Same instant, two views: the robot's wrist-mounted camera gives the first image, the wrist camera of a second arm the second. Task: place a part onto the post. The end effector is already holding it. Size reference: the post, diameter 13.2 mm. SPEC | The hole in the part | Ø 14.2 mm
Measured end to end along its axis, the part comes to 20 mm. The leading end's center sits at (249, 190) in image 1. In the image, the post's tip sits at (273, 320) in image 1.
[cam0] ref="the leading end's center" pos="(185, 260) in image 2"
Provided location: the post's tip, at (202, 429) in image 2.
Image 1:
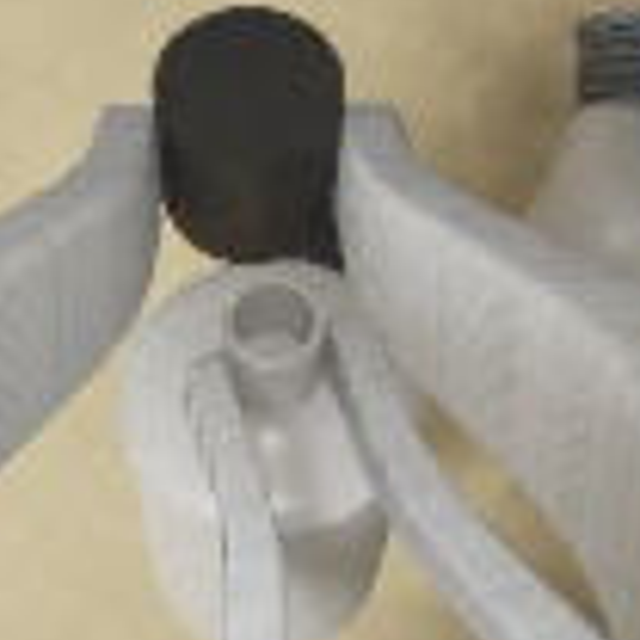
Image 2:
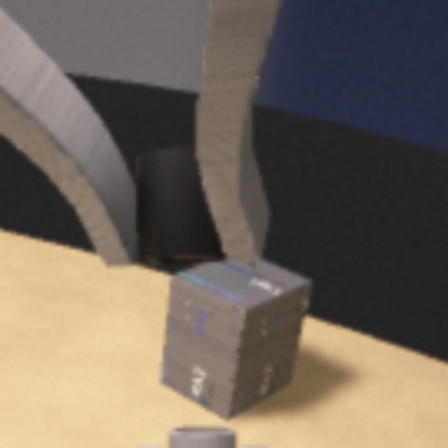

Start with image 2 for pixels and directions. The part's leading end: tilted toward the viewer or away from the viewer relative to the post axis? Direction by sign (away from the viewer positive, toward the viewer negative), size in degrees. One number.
2

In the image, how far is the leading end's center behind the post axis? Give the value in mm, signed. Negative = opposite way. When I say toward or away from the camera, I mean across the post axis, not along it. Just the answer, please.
0
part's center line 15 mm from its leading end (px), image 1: (249, 111)
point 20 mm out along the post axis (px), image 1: (275, 239)
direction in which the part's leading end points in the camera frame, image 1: [0.01, 0.51, 0.86]
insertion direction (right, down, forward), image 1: [0.01, 0.54, 0.84]
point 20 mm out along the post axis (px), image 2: (202, 325)
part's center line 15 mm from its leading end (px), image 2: (184, 183)
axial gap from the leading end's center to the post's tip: 32 mm
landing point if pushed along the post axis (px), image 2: (186, 429)
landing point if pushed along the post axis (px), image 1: (250, 330)
